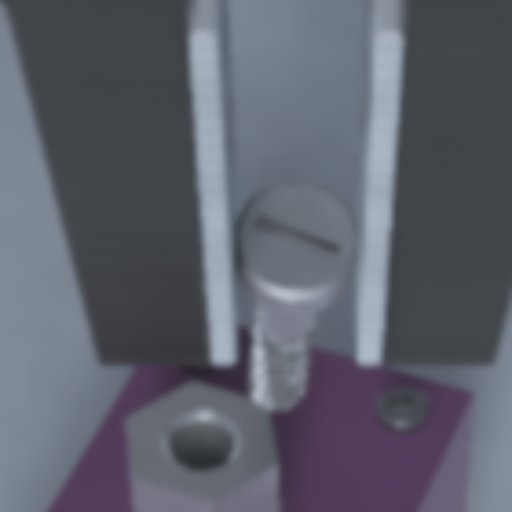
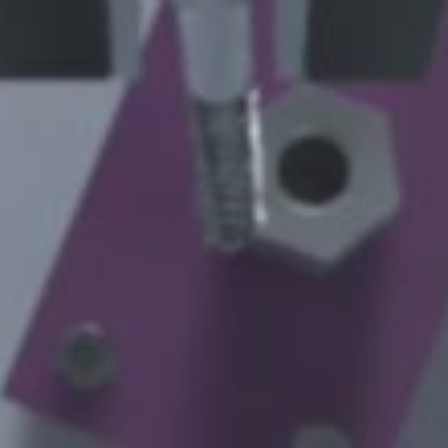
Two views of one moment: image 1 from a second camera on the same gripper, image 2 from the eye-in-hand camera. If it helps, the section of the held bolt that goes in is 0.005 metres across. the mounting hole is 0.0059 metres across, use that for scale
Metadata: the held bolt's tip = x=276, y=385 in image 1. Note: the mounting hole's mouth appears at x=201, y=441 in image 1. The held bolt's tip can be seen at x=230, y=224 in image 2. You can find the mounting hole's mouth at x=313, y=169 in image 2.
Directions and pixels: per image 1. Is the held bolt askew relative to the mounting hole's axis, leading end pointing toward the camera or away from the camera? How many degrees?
away, 26 degrees
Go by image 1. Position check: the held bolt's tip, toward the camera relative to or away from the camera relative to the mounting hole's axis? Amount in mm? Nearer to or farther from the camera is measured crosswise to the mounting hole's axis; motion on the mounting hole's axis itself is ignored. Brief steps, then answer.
Leading end at x=276, y=385, mounting hole at x=201, y=441
Gap along the axis ≈ 2.3 mm
Pushed straight in, it lands at x=276, y=402
Its miss has a component of 36.3 px away from the camera
Scale that way ≈ 8.3 px/mm
Offset = 36.3 / 8.3 = 4.4 mm
So: away, 4.4 mm
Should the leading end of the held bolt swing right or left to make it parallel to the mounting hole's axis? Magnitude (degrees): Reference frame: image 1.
right, 2 degrees
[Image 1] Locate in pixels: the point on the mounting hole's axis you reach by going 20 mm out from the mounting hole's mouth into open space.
x=194, y=278
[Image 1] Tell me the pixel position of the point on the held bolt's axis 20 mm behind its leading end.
x=286, y=312
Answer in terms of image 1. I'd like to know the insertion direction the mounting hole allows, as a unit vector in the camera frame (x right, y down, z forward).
[0.00, 0.68, 0.73]
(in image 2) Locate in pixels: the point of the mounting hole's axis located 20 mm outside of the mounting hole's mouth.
x=324, y=133
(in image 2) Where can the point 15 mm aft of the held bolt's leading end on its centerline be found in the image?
x=222, y=114
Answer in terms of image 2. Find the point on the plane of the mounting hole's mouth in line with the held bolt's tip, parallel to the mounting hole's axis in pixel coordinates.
x=230, y=227
